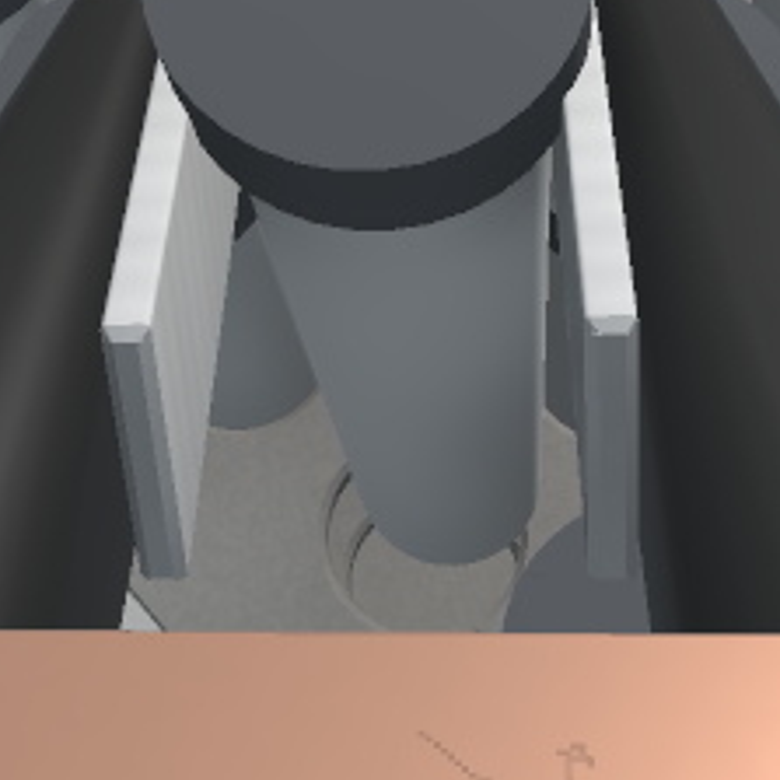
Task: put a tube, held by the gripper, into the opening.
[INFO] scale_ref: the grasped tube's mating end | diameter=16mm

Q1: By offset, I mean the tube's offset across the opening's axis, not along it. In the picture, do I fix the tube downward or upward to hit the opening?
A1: Fix it downward in the picture.
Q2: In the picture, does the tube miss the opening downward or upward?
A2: It misses upward in the picture.
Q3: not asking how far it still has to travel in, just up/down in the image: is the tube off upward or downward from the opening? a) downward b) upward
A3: b
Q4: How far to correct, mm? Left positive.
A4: 2.6 mm
